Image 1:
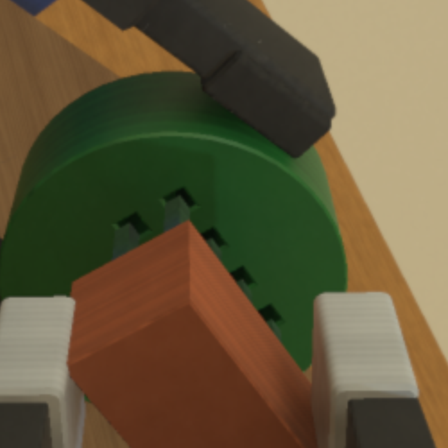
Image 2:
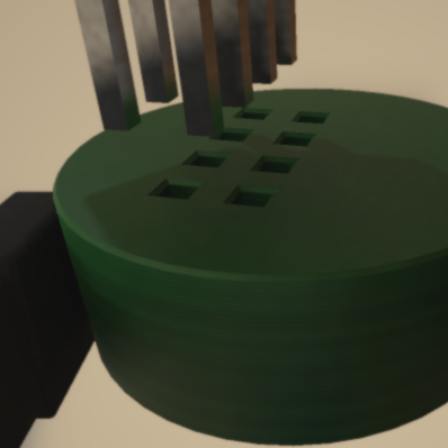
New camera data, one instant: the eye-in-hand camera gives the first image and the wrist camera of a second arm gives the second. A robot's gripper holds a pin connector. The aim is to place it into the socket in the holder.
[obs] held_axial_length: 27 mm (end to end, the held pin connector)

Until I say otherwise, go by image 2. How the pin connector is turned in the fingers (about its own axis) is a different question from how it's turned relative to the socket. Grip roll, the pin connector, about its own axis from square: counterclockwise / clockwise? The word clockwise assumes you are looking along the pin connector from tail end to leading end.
Counterclockwise

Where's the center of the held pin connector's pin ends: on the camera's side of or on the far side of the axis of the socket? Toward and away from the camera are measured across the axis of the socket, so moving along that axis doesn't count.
Camera's side
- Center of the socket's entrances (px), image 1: (200, 274)
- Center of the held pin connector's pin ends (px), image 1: (199, 281)
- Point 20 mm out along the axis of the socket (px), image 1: (203, 371)
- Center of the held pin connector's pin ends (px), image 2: (214, 89)
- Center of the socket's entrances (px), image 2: (252, 148)
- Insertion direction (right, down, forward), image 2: [0.03, 0.81, 0.59]
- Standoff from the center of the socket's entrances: 7.6 mm
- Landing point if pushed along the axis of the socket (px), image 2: (222, 159)
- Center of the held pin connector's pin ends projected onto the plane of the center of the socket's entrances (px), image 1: (198, 248)

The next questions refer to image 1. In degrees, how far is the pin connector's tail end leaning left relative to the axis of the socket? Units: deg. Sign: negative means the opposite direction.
-0.2

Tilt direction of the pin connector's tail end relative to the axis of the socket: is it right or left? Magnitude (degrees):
0.2° right
